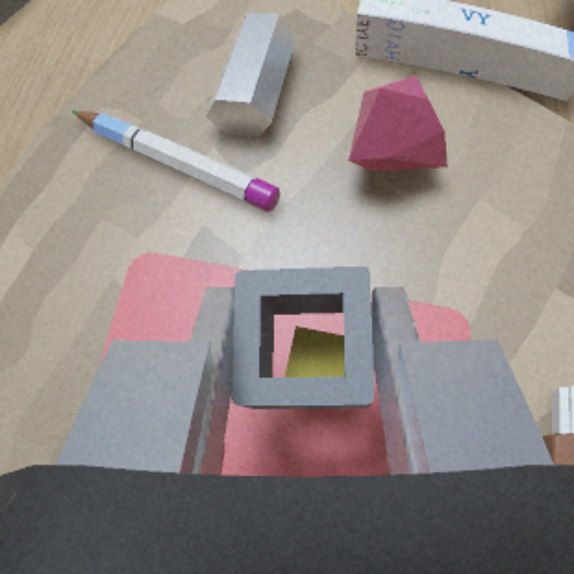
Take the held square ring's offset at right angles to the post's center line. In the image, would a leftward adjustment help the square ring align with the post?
No
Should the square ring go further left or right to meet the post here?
right
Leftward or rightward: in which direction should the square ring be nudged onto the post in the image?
Rightward
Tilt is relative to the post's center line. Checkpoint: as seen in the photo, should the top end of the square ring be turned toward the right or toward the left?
right
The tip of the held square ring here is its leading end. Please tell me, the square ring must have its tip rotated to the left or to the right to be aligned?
To the left.
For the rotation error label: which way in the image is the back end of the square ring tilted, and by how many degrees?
Left, 3°
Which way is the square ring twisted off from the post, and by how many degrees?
Counterclockwise, 12°
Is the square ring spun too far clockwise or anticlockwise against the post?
anticlockwise
